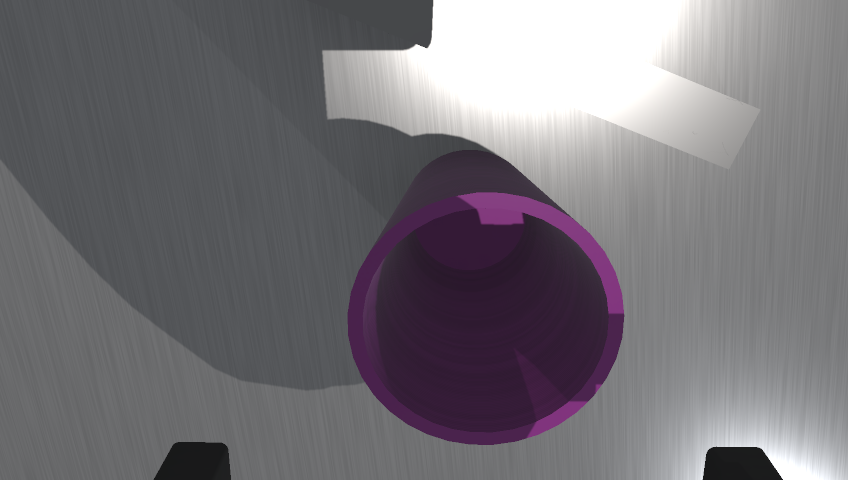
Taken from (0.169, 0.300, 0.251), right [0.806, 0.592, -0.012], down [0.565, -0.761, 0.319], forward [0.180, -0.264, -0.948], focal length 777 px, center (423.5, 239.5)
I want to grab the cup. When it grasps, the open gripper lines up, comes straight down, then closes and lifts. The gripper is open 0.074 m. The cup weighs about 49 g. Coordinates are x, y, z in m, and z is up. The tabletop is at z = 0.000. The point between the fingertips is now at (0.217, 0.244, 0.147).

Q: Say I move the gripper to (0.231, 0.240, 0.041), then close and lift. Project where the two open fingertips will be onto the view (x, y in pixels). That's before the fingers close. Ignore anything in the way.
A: (356, 285) and (611, 286)

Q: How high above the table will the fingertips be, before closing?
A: 0.041 m

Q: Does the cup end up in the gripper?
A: Yes.

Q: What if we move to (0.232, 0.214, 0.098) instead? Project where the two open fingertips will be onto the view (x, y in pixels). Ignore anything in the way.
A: (273, 466) and (595, 469)

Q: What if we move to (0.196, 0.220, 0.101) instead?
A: (146, 370) and (488, 372)
